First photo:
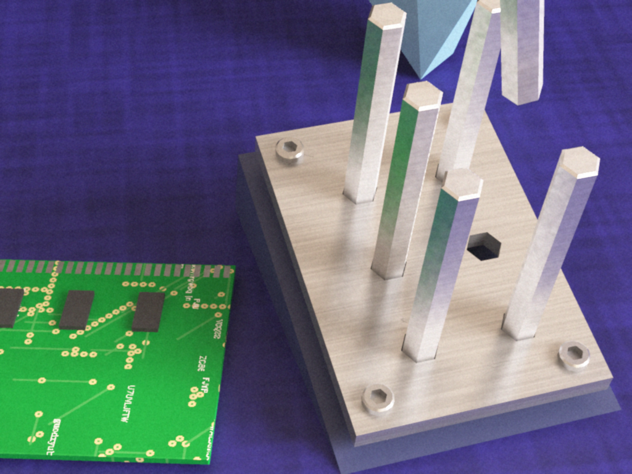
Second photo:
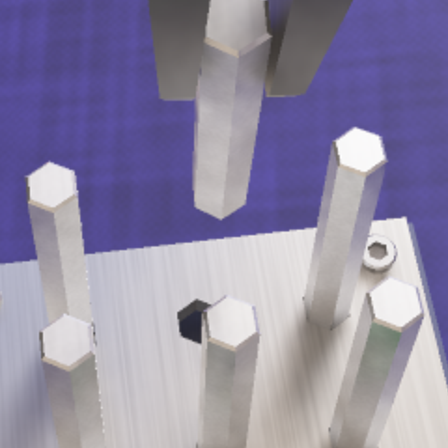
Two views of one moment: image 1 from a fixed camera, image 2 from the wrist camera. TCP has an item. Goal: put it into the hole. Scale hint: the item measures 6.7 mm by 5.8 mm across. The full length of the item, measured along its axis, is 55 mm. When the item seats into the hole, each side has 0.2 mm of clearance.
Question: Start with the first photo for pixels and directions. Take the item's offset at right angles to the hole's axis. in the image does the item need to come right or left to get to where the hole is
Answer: right
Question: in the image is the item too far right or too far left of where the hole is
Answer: too far left
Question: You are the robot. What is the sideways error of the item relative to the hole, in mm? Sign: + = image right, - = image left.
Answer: -1 mm
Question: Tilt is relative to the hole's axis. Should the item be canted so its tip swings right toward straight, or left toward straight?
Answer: Left
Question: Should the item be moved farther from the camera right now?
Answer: Yes
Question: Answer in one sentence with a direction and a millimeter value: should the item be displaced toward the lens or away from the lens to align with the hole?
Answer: It should be displaced 2 mm away from the lens.
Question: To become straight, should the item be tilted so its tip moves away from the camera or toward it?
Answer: It should be tilted so its tip moves toward the camera.
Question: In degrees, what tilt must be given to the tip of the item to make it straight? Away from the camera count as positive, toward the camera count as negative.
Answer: -5.1°
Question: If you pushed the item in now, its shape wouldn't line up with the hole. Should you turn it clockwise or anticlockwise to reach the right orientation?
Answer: Turn it anticlockwise.
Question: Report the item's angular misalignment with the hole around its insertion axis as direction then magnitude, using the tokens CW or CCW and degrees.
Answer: CW 3.6
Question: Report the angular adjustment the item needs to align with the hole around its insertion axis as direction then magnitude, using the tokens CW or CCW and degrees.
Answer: CCW 3.6
